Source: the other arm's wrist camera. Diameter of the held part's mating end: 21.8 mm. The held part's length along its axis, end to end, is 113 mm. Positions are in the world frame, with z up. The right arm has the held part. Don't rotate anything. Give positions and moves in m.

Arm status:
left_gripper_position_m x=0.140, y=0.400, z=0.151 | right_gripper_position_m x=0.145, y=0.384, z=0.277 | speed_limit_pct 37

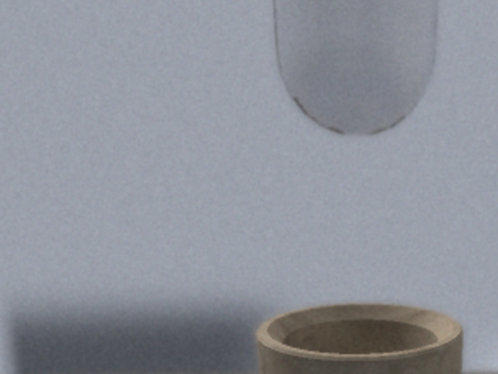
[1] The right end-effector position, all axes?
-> x=0.145, y=0.384, z=0.277
